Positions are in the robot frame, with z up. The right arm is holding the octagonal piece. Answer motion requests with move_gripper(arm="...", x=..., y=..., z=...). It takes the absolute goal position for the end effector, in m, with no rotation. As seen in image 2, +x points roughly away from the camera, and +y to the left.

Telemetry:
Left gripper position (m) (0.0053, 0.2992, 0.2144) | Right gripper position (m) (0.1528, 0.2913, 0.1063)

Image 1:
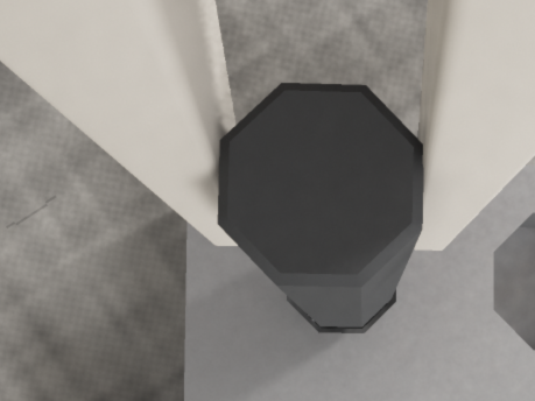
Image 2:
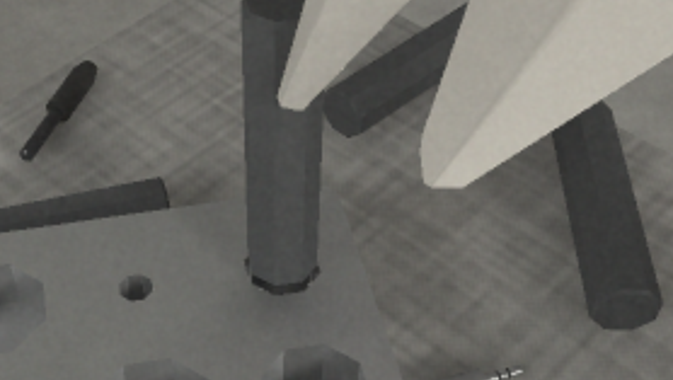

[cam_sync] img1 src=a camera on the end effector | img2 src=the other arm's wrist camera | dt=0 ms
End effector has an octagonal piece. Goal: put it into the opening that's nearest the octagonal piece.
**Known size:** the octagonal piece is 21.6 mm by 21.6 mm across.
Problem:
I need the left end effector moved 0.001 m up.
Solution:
move_gripper(arm="left", x=0.0053, y=0.2992, z=0.2154)
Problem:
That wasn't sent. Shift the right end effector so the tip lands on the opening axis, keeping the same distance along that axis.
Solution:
move_gripper(arm="right", x=0.1528, y=0.2913, z=0.1063)
